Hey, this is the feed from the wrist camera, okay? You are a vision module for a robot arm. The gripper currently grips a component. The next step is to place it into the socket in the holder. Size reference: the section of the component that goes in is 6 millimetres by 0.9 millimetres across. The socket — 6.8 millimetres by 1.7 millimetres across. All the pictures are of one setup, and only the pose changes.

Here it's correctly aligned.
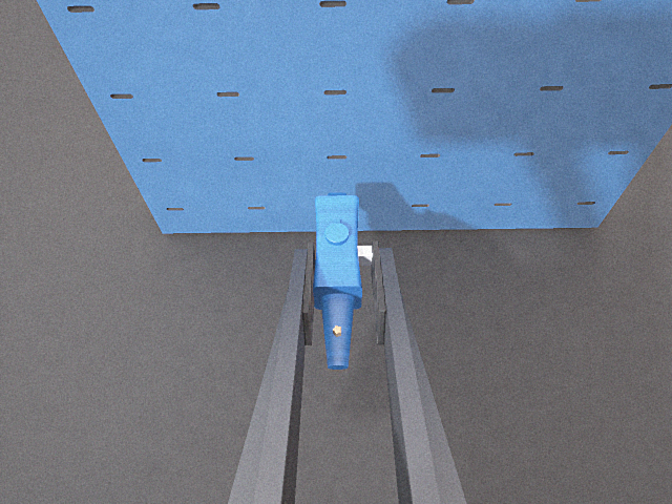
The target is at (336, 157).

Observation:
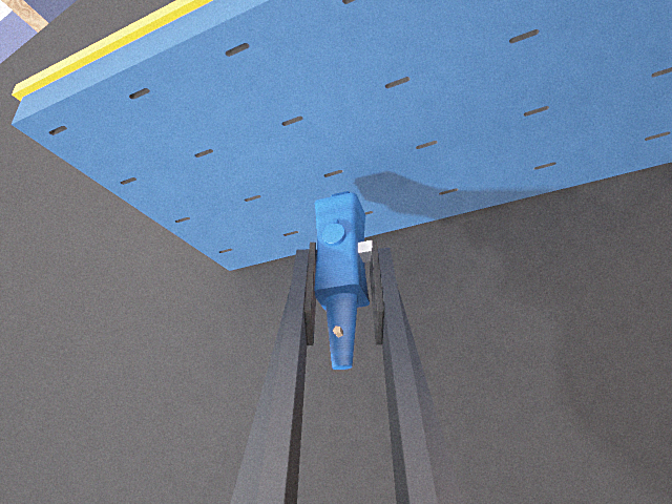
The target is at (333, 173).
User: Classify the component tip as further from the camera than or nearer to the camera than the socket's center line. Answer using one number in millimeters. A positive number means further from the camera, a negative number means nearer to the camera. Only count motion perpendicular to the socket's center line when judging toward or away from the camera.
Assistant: 0
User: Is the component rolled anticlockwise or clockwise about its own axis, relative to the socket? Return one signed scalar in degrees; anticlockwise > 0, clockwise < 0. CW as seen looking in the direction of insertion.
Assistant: -8
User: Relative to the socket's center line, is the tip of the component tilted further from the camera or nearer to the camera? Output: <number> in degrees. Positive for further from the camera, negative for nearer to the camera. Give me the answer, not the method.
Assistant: +4
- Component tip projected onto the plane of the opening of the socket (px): (340, 174)

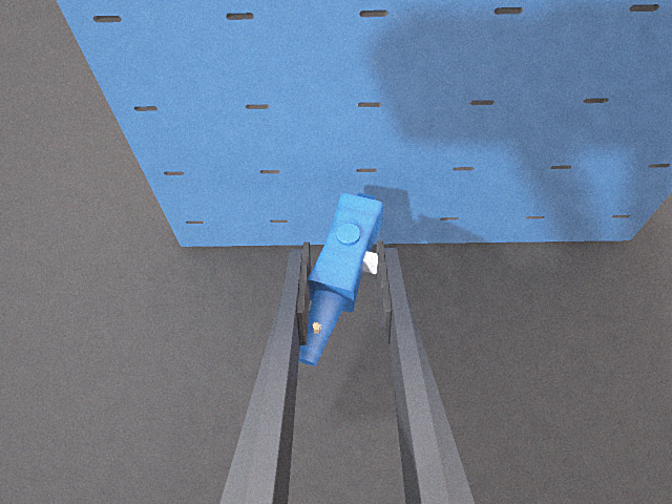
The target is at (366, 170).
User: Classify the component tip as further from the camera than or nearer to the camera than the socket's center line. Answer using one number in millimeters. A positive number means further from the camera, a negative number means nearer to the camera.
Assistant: +2
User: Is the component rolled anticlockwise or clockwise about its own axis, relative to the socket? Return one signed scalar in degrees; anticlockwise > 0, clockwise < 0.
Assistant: 0
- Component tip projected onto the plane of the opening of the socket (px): (366, 173)

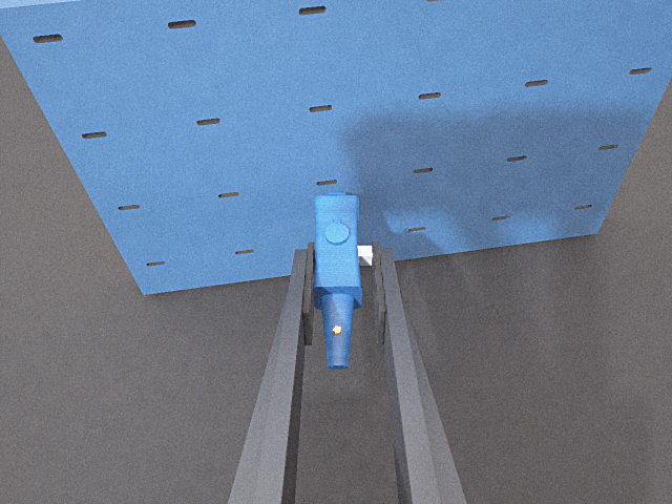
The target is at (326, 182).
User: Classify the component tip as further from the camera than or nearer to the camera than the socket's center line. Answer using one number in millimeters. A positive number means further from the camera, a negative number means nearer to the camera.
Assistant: +2
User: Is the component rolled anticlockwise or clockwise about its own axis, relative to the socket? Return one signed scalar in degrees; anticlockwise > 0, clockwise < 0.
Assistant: -1
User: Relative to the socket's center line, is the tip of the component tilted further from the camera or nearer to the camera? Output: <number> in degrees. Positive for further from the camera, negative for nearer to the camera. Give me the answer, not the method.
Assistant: -9
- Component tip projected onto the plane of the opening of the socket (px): (335, 186)

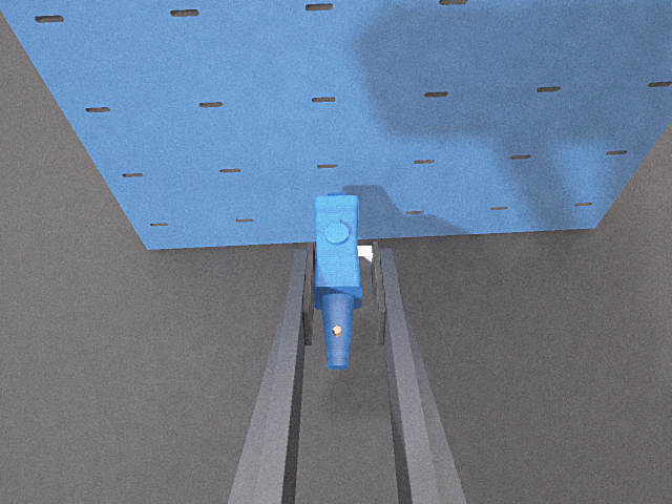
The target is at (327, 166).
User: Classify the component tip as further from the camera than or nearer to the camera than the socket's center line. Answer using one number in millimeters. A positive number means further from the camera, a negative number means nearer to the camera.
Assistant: +3
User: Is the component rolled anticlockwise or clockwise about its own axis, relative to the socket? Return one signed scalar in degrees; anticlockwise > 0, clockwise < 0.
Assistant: 0
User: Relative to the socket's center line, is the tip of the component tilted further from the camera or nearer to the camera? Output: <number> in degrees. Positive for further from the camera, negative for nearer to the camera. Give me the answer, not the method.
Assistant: 0
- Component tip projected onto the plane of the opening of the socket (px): (335, 172)

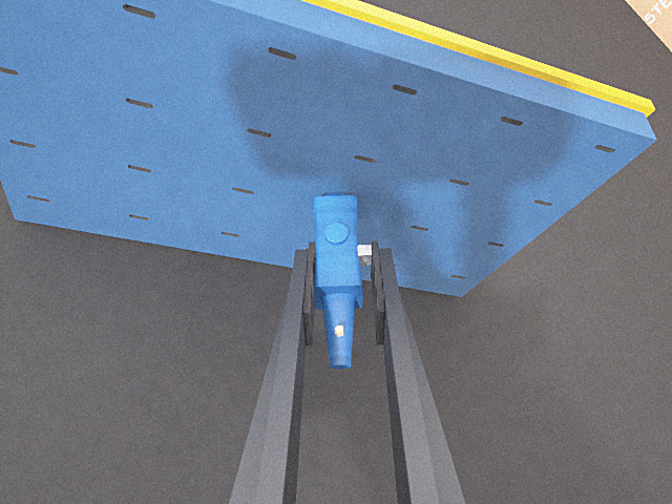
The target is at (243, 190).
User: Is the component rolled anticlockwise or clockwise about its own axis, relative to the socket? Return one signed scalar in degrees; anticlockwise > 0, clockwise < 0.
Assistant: +20
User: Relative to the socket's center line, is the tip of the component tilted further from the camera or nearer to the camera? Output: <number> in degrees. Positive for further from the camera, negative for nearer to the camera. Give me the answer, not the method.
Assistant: +2
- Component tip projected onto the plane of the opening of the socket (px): (335, 192)

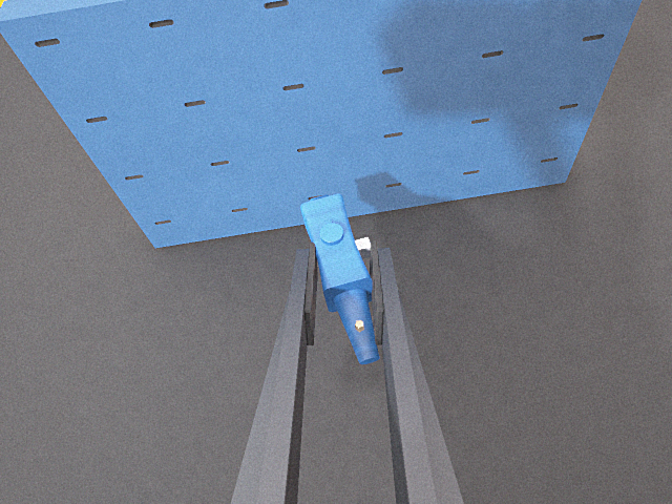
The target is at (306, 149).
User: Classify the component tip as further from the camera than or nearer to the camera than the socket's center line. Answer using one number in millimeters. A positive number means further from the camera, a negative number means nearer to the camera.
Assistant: -4
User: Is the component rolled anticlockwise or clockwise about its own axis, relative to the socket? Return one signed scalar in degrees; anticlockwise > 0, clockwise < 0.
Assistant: +1
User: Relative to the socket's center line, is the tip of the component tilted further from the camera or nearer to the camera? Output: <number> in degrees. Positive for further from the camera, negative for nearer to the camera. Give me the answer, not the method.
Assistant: +1
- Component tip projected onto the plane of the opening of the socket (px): (311, 140)
